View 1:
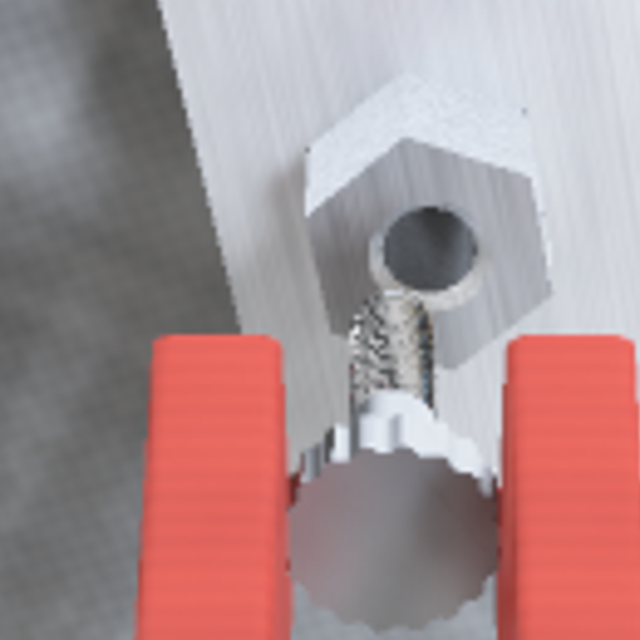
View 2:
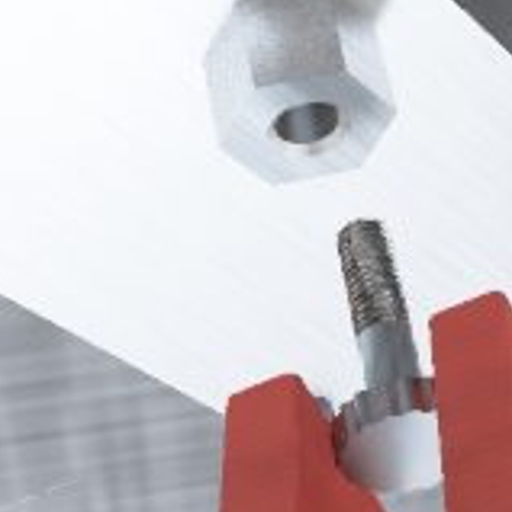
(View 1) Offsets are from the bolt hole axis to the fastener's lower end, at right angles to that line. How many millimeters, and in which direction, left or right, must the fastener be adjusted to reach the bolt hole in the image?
1.8 mm, right
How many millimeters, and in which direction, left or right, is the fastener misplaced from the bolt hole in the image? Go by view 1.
1.8 mm, left
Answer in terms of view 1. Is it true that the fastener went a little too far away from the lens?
No
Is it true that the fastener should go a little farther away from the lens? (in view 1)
Yes
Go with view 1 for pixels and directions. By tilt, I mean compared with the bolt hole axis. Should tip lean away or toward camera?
away
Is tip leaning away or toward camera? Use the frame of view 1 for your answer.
toward
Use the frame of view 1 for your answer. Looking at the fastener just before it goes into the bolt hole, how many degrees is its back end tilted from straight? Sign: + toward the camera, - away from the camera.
-3°
